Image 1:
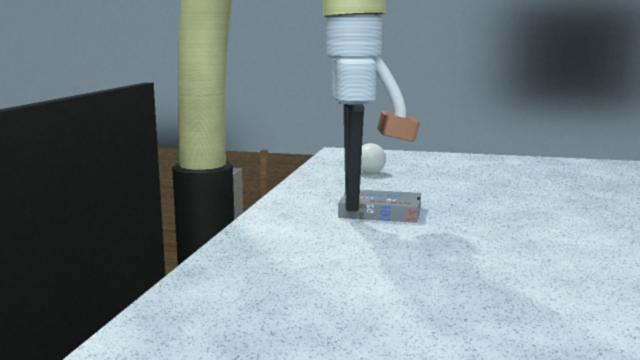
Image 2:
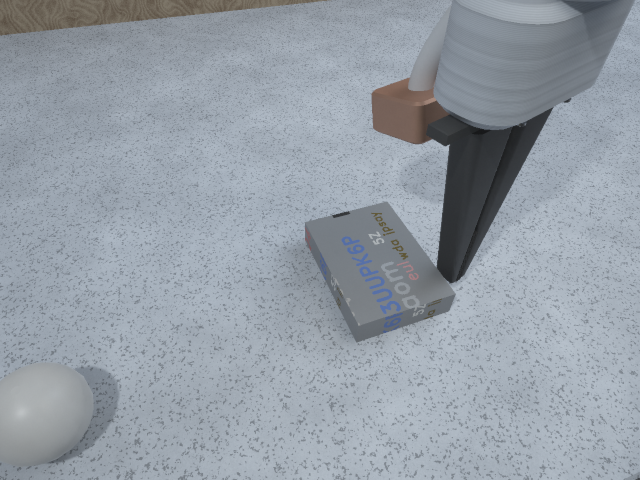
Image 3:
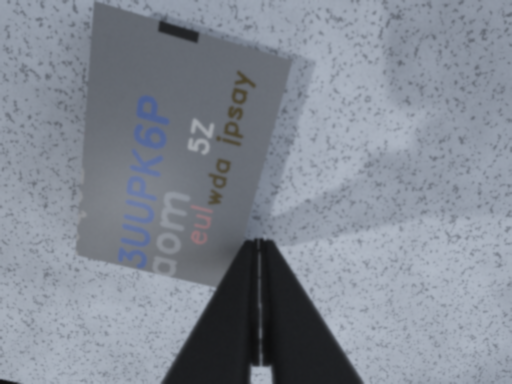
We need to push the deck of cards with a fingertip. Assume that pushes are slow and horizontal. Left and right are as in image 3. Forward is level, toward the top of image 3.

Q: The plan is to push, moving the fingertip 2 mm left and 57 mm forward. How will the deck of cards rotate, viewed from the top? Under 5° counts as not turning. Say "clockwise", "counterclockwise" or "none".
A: counterclockwise
